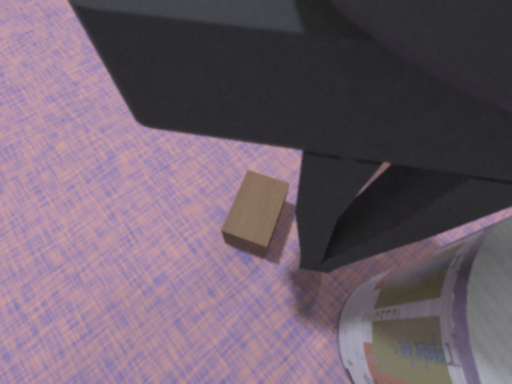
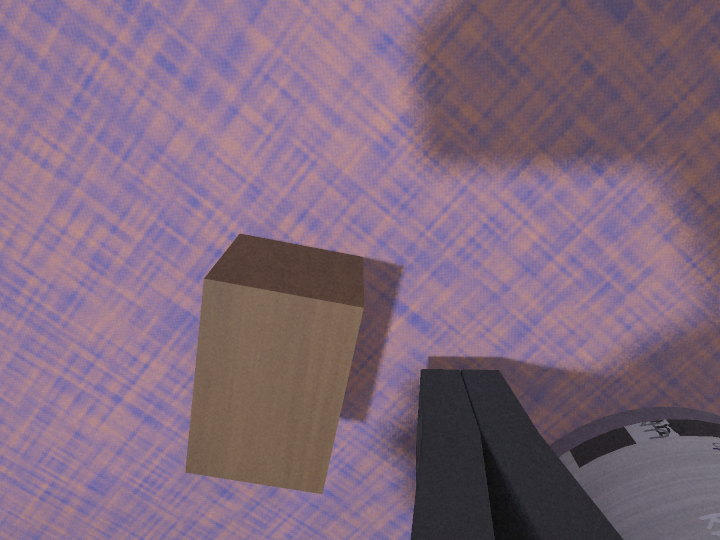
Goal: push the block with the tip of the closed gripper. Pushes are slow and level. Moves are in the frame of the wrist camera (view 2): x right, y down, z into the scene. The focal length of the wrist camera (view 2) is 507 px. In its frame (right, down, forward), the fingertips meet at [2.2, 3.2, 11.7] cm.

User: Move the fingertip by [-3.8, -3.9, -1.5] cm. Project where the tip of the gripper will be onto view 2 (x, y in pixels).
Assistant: [280, 235]

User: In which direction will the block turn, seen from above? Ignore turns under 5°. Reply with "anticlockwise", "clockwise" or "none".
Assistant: anticlockwise
